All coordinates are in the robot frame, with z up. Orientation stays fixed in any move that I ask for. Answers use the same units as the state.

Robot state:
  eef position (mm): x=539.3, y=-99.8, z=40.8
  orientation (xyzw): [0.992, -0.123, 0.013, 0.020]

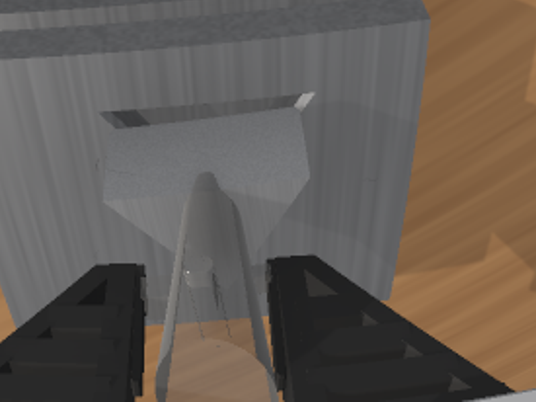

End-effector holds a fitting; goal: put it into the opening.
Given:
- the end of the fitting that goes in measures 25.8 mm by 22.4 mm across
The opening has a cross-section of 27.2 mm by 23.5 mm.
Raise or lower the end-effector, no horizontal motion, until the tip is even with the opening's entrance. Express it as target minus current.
x=0.0, y=0.0, z=-4.1
